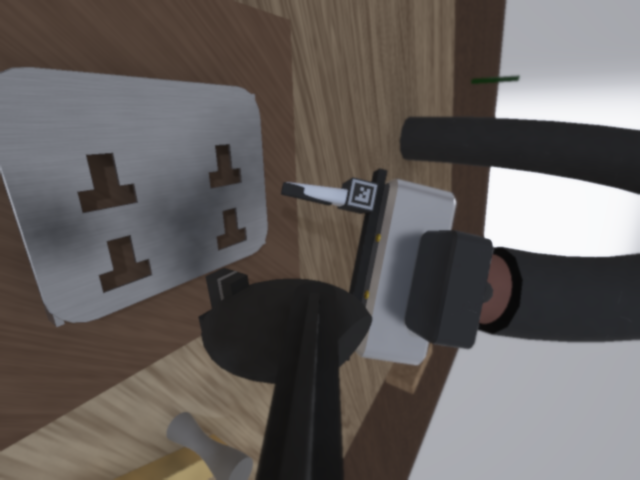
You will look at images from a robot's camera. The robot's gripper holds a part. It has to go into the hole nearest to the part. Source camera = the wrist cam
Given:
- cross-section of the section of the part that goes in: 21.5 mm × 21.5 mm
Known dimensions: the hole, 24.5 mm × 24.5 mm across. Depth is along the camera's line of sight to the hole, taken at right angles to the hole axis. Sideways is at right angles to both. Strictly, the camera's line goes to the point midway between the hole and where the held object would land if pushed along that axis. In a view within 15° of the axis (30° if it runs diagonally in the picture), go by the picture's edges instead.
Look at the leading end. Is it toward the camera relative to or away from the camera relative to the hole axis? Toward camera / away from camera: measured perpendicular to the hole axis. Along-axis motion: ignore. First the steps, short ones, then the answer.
Leading end at [218, 295], hole at [124, 261]
Gap along the axis ≈ 66.8 mm
Pushed straight in, it lands at [131, 259]
Its miss has a component of 5.2 px away from the camera
Scale that way ≈ 1.95 px/mm
Offset = 5.2 / 1.95 = 2.7 mm
=> away
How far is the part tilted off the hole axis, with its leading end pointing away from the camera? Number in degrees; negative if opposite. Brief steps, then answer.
If it were straight, the part would be seen about 44° from end-on
It's seen about 42° from end-on
Its back end leans 44 - 42 = 2° toward the camera, so its leading end points away from the camera
=> 2
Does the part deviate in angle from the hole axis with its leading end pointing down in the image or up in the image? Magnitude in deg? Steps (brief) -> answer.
Leading end at [218, 295]
50 mm back along its center line: [321, 334]
If it were straight, that would be at [321, 338]
The difference has a component of 3.8 px up in the image
At about 3.28 px/mm, that's 3.8 / 3.28 = 1.2 mm
Its back end leans asin(1.2 / 50) = 1° that way, so its leading end points down in the image
=> down, 1°
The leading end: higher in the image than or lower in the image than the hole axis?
higher
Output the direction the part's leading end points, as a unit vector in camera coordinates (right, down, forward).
[-0.82, -0.16, 0.55]
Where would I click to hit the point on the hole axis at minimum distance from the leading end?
[210, 298]
